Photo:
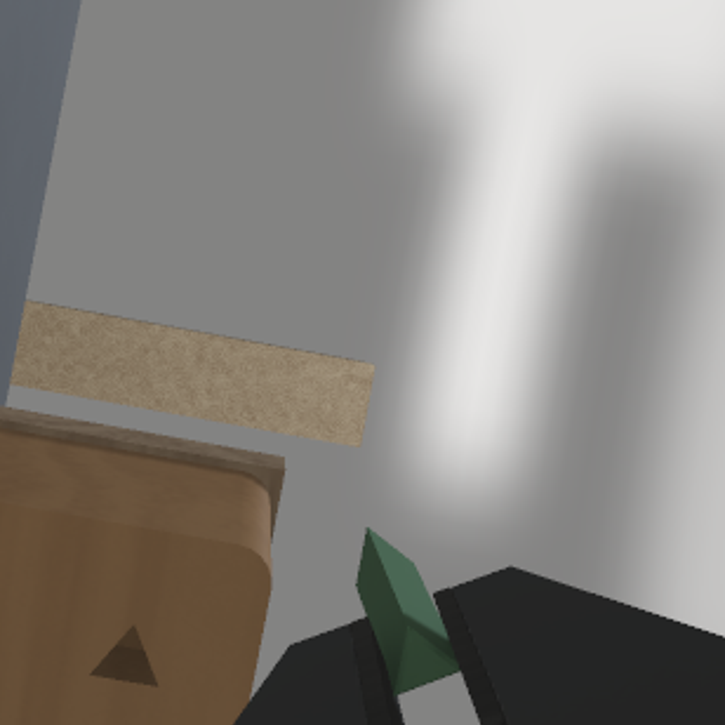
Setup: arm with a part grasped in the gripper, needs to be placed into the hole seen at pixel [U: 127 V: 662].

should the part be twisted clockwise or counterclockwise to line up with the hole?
clockwise
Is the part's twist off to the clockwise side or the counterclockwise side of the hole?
counterclockwise
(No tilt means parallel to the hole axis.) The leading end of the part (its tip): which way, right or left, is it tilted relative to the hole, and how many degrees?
Left, 3°
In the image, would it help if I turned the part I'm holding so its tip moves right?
Yes
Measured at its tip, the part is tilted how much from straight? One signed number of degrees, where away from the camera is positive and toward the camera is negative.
-2°
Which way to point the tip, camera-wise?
Away from the camera.
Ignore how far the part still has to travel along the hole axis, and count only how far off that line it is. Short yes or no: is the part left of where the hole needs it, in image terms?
No
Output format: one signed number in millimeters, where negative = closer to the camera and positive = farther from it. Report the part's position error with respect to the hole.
-19.4
